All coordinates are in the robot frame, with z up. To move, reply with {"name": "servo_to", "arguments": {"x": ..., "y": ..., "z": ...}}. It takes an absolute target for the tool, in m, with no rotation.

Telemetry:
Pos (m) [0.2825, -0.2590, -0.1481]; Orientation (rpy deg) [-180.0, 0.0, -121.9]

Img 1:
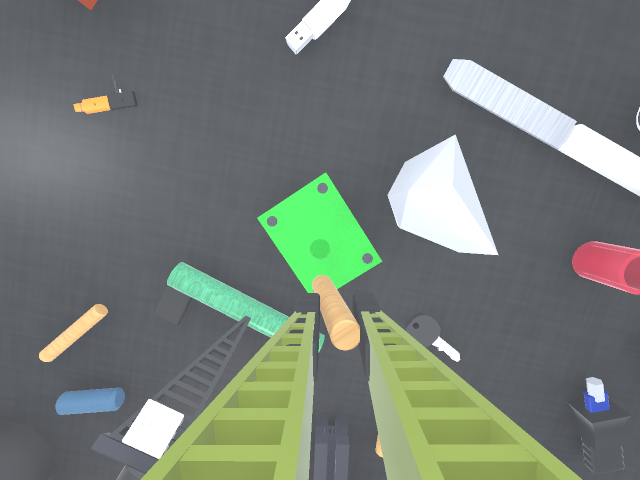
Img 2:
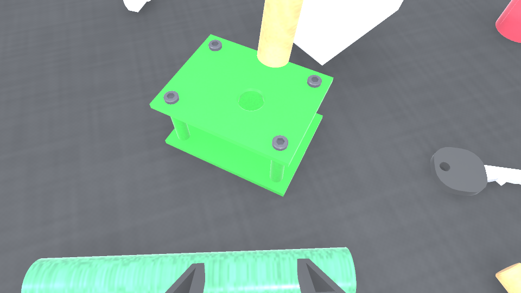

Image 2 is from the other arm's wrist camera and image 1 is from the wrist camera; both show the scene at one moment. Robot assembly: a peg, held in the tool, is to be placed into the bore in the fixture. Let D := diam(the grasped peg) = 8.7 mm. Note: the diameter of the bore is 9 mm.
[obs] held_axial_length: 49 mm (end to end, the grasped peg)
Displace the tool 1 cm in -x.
{"name": "servo_to", "arguments": {"x": 0.2725, "y": -0.2590, "z": -0.1481}}
